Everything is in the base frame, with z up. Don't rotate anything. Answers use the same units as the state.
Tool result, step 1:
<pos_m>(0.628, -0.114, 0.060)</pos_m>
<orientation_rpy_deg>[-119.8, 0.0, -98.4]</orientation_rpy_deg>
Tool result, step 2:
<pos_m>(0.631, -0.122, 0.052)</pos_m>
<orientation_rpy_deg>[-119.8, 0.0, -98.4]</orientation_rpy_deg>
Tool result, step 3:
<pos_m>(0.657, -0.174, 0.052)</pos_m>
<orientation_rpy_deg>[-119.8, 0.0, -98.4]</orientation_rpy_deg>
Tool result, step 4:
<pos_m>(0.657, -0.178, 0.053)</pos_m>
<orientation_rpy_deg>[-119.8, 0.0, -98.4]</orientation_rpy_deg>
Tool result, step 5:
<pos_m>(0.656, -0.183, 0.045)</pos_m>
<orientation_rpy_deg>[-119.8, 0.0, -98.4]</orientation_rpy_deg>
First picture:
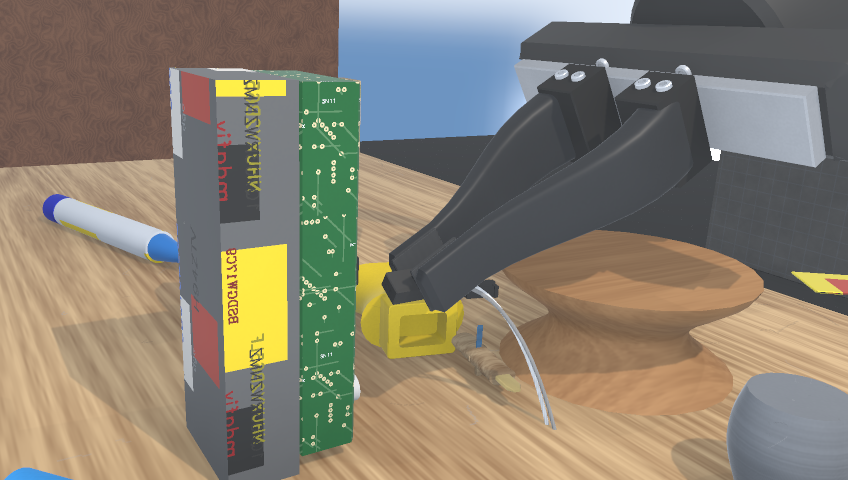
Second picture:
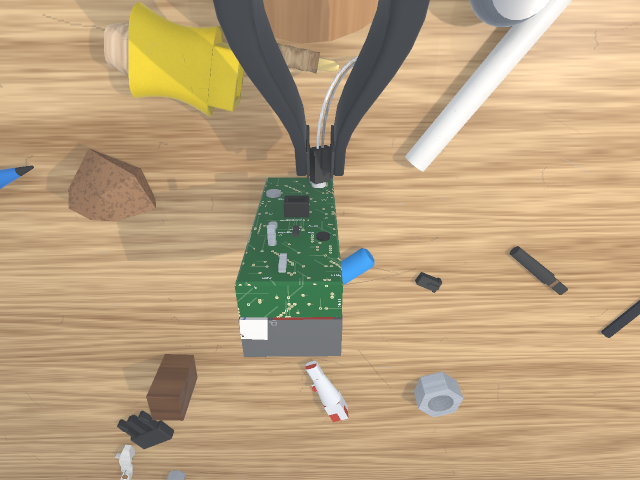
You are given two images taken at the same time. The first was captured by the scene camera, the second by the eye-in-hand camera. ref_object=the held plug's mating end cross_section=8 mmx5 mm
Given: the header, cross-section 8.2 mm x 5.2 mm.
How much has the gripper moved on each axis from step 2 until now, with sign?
(0.025, -0.061, -0.007)
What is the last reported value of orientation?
[-119.8, 0.0, -98.4]
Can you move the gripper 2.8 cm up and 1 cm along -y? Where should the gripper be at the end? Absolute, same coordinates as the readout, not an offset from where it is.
(0.656, -0.193, 0.073)
